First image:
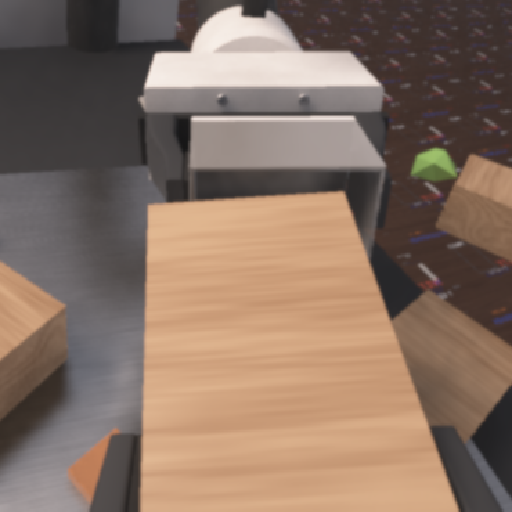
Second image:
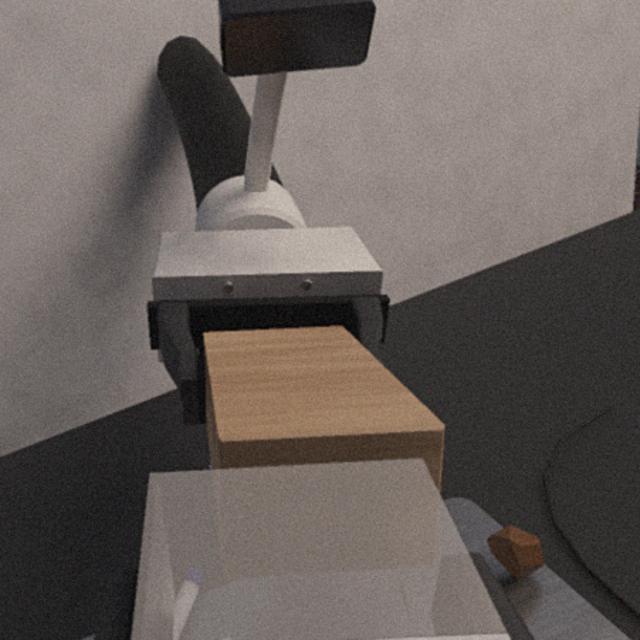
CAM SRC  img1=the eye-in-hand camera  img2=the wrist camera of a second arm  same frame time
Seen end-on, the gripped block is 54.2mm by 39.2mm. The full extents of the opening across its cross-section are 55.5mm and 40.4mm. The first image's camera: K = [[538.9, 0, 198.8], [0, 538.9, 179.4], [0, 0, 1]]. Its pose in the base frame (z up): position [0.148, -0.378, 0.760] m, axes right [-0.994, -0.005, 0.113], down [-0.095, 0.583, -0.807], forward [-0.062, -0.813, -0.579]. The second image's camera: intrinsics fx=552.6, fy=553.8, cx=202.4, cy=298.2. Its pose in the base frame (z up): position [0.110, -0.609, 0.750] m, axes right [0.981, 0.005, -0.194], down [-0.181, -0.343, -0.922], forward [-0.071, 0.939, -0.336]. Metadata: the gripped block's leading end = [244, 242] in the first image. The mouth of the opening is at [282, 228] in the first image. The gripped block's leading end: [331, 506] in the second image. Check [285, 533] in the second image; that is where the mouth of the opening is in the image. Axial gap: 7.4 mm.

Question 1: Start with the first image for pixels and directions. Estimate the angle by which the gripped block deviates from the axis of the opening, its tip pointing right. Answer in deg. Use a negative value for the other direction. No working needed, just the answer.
-1
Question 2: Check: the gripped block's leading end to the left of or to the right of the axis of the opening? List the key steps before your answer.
Tip at [244, 242], opening at [282, 228]
Gap along the axis ≈ 7.4 mm
Pushed straight in, it lands at [243, 229]
Its miss has a component of 39.1 px left
Scale that way ≈ 3.2 px/mm
Offset = 39.1 / 3.2 = 12.2 mm
Answer: Left
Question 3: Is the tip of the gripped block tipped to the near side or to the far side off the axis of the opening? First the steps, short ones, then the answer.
If it were straight, the gripped block would be seen about 35° from end-on
It's seen about 50° from end-on
Its back end leans 50 - 35 = 15° to the far side, so its tip points to the near side
Answer: Near side
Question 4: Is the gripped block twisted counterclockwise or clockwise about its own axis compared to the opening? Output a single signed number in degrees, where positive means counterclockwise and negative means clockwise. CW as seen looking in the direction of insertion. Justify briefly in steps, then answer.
Across its tip, its midline runs from [158, 248] to [331, 236]
Matched to the opening, that would run from [157, 246] to [331, 239]
So it's rolled about 2° counterclockwise
Answer: 2
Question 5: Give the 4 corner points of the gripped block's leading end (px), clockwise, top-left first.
[151, 204], [339, 191], [324, 275], [163, 286]
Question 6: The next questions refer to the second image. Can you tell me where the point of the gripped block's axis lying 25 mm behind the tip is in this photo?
[308, 454]
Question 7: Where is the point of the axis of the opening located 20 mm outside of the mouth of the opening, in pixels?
[275, 469]
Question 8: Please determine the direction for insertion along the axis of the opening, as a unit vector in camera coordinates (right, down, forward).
[0.00, 0.47, -0.88]
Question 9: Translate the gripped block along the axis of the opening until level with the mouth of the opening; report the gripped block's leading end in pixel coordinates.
[338, 531]
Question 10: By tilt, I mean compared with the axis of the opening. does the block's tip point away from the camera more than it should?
no
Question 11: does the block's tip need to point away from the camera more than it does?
yes
